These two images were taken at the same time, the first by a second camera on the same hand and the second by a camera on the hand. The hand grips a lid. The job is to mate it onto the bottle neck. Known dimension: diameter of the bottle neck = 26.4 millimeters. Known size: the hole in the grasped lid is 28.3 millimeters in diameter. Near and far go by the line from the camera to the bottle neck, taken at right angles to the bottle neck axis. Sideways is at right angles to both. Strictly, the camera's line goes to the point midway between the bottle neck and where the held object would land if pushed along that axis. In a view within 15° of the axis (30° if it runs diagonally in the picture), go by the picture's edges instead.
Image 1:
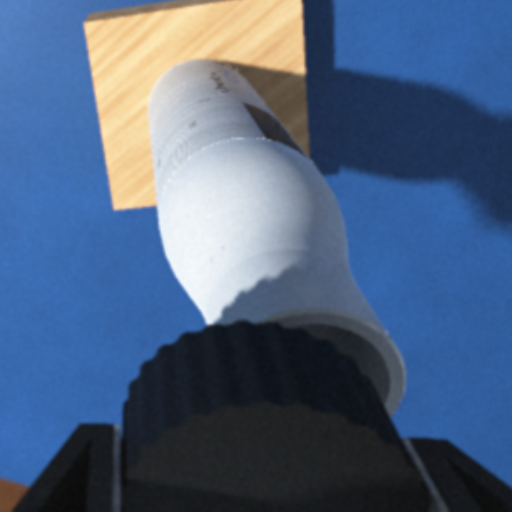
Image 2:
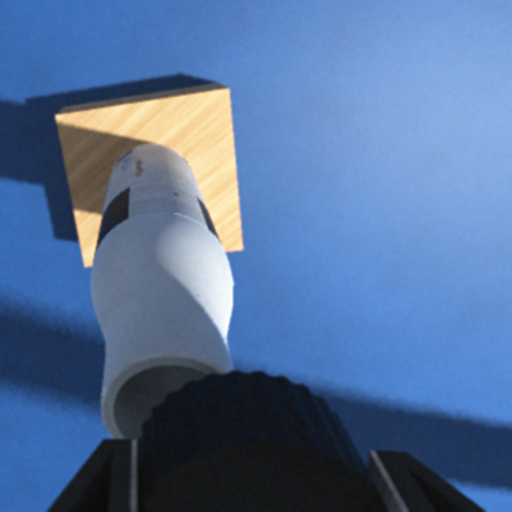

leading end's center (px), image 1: (248, 426)
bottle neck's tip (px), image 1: (312, 385)
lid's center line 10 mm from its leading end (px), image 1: (264, 499)
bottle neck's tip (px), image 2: (171, 413)
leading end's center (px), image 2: (240, 455)
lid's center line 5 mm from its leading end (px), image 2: (247, 484)
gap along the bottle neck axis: 7.9 mm
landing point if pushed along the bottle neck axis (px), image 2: (230, 417)
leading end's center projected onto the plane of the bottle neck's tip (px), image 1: (237, 380)
